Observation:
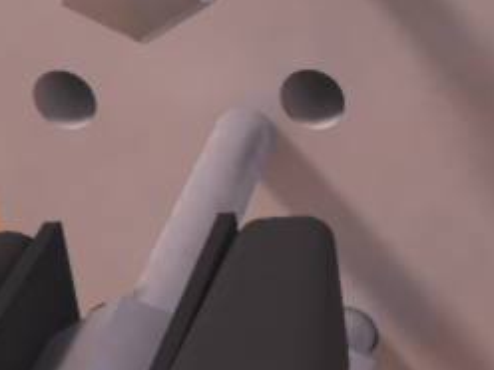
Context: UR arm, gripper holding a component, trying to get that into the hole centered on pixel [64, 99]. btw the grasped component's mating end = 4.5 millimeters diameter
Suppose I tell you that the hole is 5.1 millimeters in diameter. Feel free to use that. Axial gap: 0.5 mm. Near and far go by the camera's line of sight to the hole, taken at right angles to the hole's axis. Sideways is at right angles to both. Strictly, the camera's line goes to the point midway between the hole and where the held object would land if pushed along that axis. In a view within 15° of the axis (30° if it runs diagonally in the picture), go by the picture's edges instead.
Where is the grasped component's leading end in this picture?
[245, 133]
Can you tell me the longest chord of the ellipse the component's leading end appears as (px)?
60 px
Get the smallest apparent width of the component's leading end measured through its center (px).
51 px
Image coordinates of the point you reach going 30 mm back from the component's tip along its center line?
[144, 356]
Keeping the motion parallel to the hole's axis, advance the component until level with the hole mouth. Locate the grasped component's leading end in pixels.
[247, 130]
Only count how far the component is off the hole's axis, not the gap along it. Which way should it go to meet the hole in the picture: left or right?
Left
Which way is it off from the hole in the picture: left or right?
Right
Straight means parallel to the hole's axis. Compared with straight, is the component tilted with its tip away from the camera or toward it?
It's tilted with its tip away from the camera.
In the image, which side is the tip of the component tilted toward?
Left
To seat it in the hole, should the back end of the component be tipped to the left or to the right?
left
